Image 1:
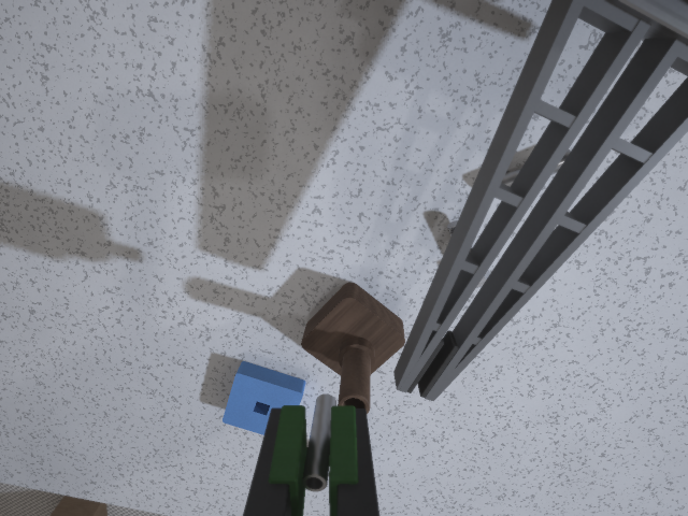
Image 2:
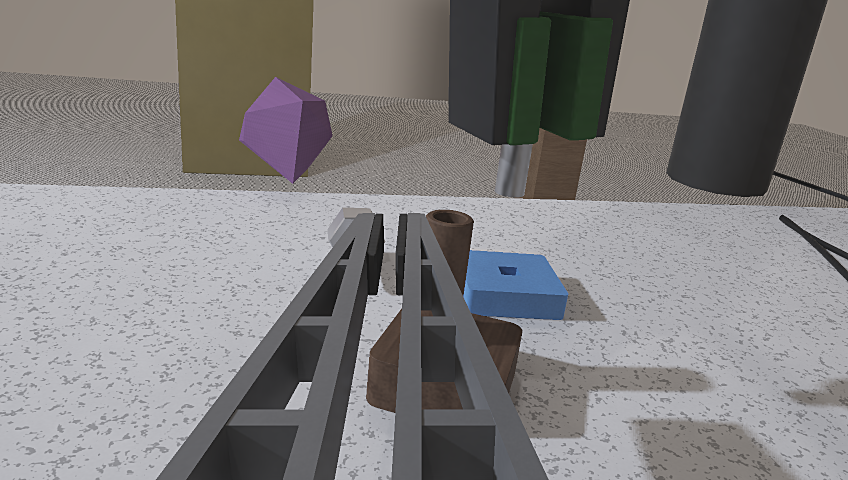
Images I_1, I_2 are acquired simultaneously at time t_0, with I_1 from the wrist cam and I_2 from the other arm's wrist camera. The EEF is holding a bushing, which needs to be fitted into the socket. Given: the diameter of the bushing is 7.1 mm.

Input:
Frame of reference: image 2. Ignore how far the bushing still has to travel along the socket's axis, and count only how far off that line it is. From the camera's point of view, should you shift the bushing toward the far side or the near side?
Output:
The far side
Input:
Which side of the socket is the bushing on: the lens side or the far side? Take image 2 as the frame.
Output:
the lens side
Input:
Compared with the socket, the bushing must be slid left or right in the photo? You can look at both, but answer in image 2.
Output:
Left
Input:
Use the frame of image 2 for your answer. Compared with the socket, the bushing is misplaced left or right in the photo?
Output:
Right
